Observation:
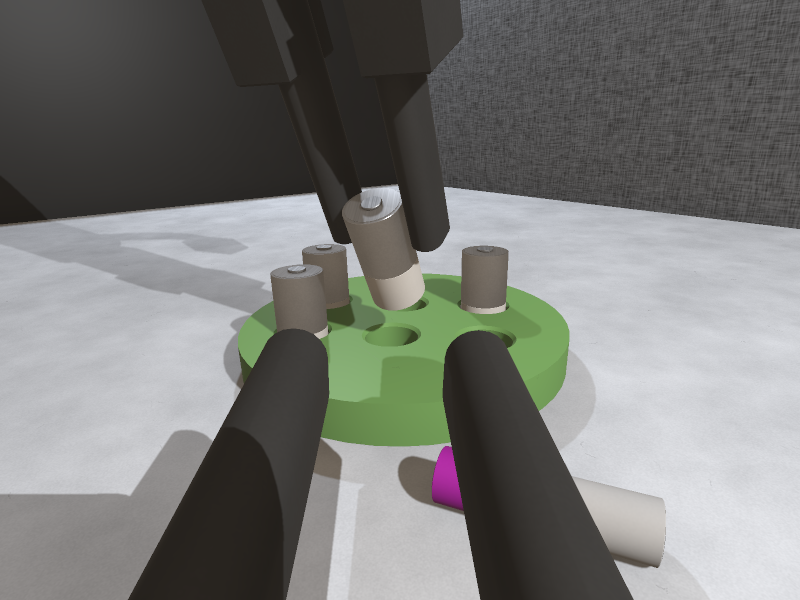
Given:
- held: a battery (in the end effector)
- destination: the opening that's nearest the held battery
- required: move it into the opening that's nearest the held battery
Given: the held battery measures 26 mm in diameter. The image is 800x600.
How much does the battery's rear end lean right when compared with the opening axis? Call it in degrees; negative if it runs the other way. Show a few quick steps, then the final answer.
Lower end at (398, 291)
50 mm back along its center line: (371, 204)
If it were straight, that would be at (395, 185)
The difference has a component of 23.9 px left
At about 2.33 px/mm, that's 23.9 / 2.33 = 10.3 mm
Its rear end leans asin(10.3 / 50) = 12° that way, so its lower end points right
Final answer: -12
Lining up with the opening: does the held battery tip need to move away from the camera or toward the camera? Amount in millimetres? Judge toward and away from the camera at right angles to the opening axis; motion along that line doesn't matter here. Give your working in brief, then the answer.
Lower end at (398, 291), opening at (391, 333)
Gap along the axis ≈ 24.1 mm
Pushed straight in, it lands at (399, 337)
Its miss has a component of 3.6 px toward the camera
Scale that way ≈ 0.81 px/mm
Offset = 3.6 / 0.81 = 4.4 mm
Final answer: Away, 4.4 mm
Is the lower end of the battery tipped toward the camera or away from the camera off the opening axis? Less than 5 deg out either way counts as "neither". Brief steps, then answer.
If it were straight, the battery would be seen about 71° from end-on
It's seen about 48° from end-on
Its rear end leans 71 - 48 = 23° toward the camera, so its lower end points away from the camera
Final answer: Away
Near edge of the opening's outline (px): (391, 345)
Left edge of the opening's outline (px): (364, 334)
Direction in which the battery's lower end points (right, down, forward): [0.22, 0.70, 0.68]
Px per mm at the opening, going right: 2.0
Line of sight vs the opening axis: 66 deg
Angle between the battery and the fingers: 2 deg
